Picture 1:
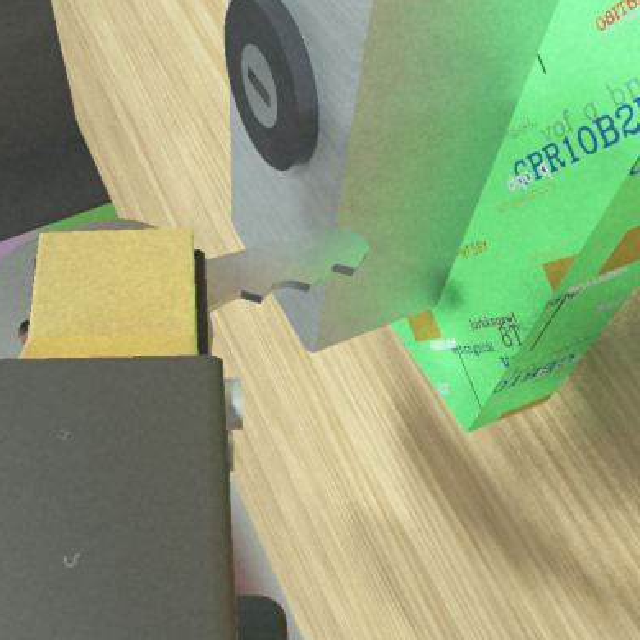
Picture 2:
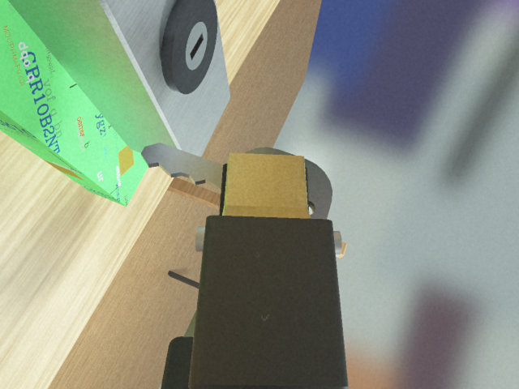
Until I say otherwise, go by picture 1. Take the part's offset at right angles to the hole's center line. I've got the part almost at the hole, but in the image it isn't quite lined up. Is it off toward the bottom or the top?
bottom

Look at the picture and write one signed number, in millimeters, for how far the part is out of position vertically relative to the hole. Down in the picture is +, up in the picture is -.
+27 mm

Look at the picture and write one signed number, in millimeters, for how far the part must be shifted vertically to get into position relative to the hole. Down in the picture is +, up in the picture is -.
-27 mm

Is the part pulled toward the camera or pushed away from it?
pulled

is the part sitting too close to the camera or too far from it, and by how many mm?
too close to the camera, 24 mm

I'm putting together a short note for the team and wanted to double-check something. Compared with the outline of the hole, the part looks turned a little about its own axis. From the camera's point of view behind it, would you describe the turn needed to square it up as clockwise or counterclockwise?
Counterclockwise

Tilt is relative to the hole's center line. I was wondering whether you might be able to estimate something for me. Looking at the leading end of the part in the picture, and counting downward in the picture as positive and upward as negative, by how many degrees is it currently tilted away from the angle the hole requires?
+5°

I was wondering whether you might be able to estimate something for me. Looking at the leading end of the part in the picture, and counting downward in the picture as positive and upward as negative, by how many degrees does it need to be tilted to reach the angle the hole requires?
-5°
